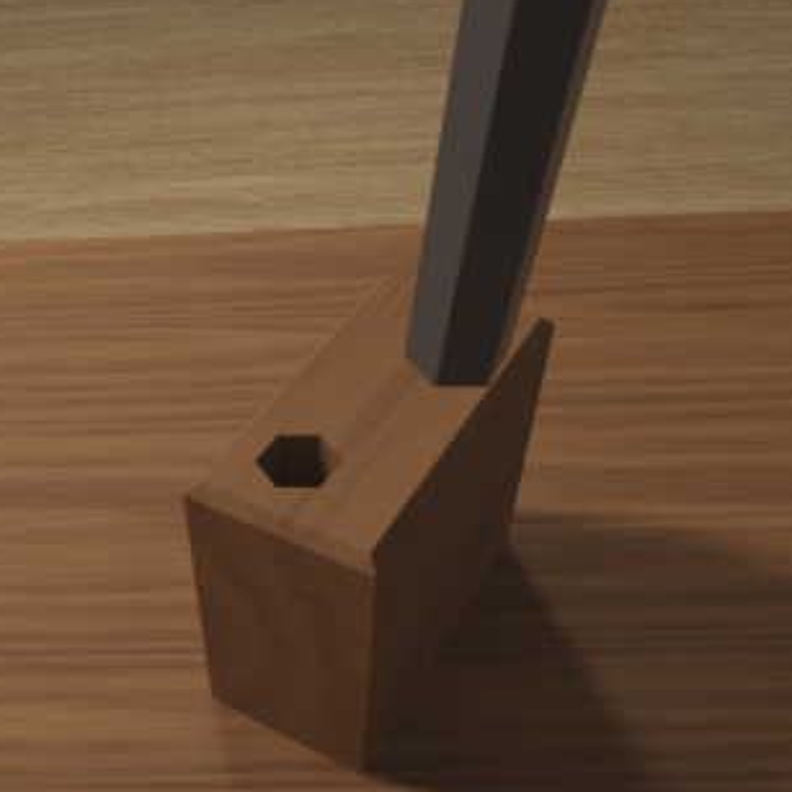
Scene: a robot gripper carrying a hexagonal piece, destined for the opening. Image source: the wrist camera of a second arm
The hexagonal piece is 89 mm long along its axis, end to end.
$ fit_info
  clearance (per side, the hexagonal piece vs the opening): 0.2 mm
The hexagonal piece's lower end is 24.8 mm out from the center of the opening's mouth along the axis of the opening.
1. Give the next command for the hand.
Tilt the hexagonal piece's top 3° left and 6° away from the camera, pivoting on its tip. Roll it 2° clockwise, as seen from its top. Move the hexagonal piece 0.0191 m left and 0.0074 m away from the camera. Then push it straight in.
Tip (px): (455, 354)
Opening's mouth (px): (298, 460)
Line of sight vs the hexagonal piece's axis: 47°
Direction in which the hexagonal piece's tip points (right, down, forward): [0.02, 0.56, 0.83]
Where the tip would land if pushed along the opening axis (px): (435, 504)
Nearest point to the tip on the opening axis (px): (296, 312)
